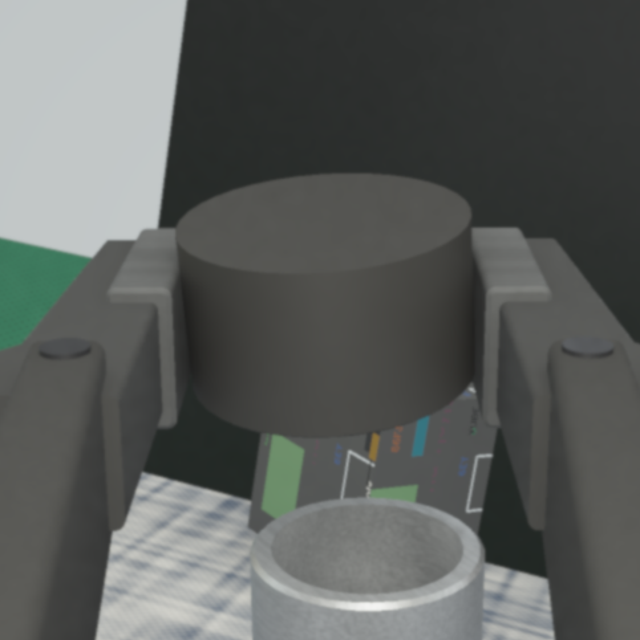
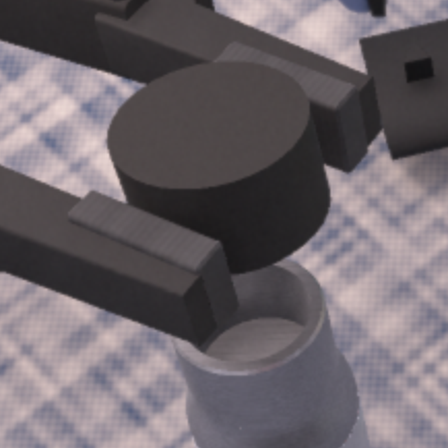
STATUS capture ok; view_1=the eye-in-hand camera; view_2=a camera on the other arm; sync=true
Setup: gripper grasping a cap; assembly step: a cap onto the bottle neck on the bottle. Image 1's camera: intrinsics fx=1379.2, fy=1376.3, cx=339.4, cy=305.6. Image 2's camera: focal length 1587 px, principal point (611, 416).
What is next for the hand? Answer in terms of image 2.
Swing the cap's tail end 6° closer to the camera, pivoting on its leading end. Move the cap 3 mm left and 3 mm closer to the camera. Then guide it straight on.

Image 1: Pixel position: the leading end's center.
(334, 371)

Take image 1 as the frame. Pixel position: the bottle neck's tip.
(367, 546)

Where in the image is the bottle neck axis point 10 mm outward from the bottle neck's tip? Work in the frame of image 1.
(367, 471)

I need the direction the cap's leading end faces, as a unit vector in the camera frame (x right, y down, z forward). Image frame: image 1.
[0.06, 0.92, 0.39]

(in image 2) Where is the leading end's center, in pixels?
(235, 210)

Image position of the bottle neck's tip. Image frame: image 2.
(246, 311)

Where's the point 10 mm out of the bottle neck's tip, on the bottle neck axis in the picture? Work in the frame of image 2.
(236, 275)

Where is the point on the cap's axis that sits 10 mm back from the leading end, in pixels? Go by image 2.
(221, 165)

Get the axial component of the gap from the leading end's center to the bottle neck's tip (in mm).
23

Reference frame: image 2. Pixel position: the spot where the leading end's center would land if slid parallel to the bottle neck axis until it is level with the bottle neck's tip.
(259, 296)

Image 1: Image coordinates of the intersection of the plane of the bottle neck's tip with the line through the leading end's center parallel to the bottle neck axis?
(335, 545)

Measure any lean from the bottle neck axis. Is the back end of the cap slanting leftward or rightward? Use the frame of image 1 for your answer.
It slants leftward.

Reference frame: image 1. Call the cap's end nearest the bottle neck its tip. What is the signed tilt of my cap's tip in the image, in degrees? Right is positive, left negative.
4°
